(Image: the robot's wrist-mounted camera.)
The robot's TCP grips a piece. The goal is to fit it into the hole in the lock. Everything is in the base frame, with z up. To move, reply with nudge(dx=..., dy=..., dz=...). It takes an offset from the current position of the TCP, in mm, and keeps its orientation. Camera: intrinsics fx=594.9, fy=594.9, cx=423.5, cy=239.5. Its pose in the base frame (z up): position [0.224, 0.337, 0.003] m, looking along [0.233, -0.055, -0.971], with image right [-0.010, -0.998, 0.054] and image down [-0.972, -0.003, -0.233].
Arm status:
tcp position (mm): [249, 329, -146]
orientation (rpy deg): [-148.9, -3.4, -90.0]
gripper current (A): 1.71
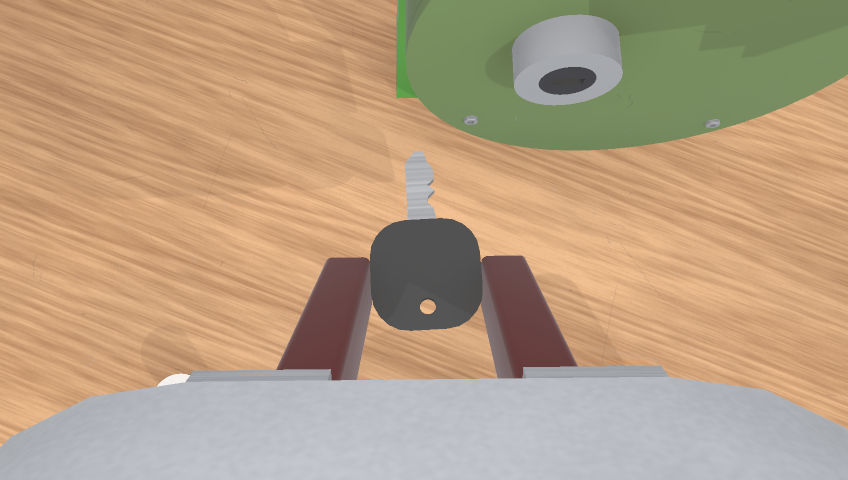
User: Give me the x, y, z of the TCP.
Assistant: [249, 329, -146]
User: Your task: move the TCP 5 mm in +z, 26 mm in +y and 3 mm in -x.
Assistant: nudge(dx=-3, dy=26, dz=5)
